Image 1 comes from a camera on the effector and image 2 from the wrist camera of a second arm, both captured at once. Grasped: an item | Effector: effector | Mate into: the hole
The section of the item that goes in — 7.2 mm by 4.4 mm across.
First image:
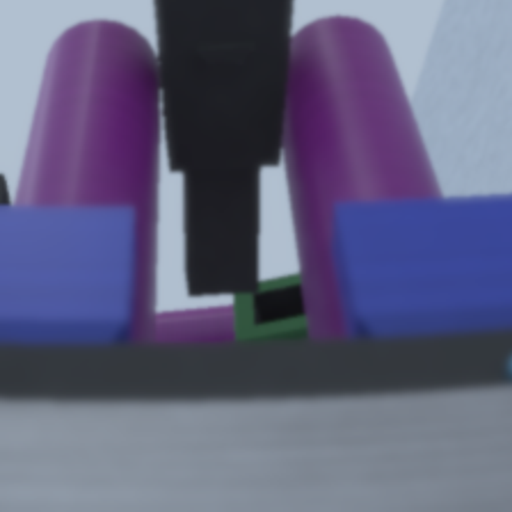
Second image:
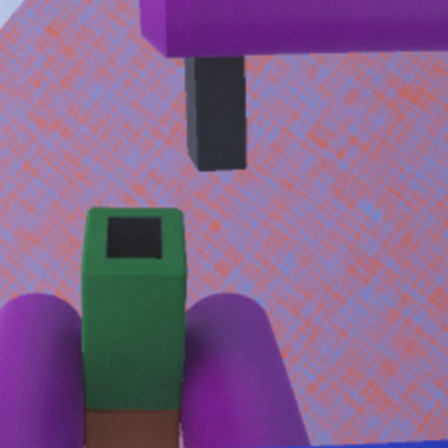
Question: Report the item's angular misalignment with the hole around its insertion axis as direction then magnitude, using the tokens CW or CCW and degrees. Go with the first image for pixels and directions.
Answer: CCW 5
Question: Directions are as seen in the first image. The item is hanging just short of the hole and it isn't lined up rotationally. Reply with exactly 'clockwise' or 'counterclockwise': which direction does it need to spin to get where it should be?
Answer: clockwise
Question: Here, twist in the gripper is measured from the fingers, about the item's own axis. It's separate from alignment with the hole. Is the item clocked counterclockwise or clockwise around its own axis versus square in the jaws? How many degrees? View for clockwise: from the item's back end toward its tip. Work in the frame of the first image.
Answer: 5° counterclockwise
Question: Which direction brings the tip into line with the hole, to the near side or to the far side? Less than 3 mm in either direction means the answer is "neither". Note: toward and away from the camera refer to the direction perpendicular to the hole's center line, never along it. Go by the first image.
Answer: Far side
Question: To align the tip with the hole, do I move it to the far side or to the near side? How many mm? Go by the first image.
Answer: 6.5 mm to the far side
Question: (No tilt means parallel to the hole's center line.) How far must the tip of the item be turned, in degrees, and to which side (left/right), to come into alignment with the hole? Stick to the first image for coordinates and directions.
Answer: 14 degrees, right
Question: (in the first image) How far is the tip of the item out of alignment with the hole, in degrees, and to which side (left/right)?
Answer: 14 degrees, left
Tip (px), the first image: (221, 282)
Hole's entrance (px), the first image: (289, 301)
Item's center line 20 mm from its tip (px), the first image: (220, 115)
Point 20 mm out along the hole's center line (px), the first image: (250, 162)
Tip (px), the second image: (216, 162)
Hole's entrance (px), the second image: (134, 236)
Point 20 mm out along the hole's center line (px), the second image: (136, 47)
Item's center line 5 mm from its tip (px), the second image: (214, 108)
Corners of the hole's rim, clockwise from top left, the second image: (109, 216), (160, 217), (162, 258), (106, 257)
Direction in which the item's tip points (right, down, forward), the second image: [0.05, 0.97, 0.24]
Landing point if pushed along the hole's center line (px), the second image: (210, 266)
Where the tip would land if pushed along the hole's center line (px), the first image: (245, 356)
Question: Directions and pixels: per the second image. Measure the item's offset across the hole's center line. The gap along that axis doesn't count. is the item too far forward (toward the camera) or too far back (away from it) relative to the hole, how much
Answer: too far forward, 5.2 mm
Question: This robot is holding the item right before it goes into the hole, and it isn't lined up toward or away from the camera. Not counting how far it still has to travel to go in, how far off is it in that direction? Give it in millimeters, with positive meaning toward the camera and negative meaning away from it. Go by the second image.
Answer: +5.2 mm
